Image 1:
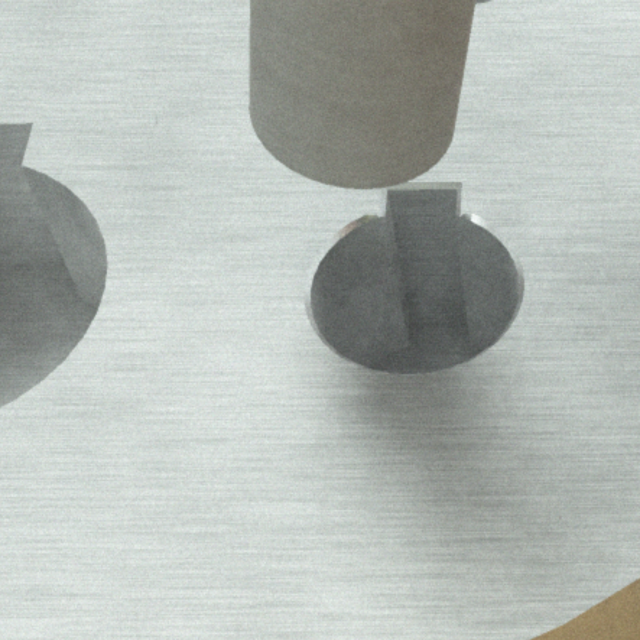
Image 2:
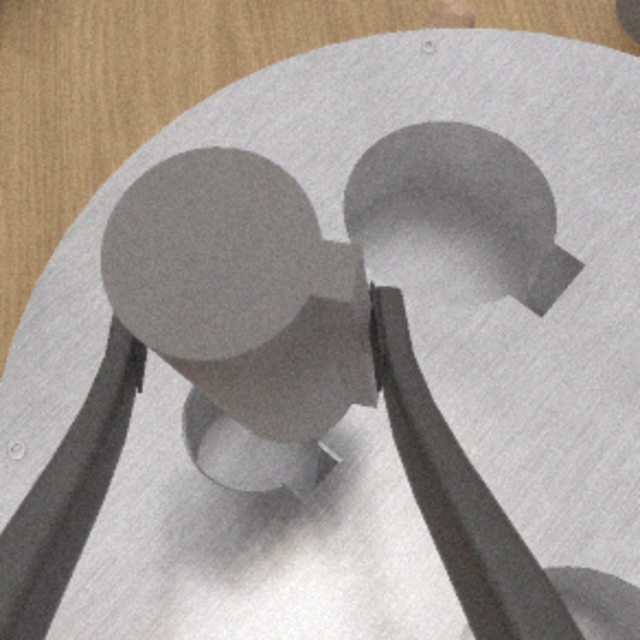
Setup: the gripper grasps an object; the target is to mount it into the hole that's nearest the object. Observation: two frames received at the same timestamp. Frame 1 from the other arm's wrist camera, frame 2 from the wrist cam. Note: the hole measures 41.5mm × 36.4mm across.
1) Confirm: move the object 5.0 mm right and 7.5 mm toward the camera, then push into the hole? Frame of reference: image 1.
Not yet. Tilt the object's tail end 11.0° left, pivoting on its bottom. Roll it 29.0° clockwise, as seen from its tail end. Then make that move, and push it straight in.

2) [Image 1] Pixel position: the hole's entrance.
(414, 286)

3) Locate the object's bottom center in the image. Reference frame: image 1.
(353, 112)

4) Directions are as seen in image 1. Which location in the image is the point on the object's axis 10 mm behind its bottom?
(357, 65)

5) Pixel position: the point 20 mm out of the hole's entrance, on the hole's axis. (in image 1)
(402, 208)

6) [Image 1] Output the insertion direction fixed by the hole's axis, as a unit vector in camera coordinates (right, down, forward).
[-0.01, 0.55, 0.84]

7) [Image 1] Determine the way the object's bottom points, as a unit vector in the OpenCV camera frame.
[-0.20, 0.54, 0.81]

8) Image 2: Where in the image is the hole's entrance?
(254, 421)

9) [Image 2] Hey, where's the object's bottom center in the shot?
(289, 373)

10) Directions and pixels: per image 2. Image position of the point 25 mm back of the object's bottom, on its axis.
(274, 350)

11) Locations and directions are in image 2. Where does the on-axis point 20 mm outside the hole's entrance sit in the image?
(252, 397)

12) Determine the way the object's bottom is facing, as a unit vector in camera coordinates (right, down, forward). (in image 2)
[0.14, 0.32, 0.94]

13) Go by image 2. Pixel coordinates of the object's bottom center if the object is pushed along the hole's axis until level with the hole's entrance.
(288, 419)

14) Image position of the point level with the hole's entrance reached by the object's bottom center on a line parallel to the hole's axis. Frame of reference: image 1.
(380, 257)
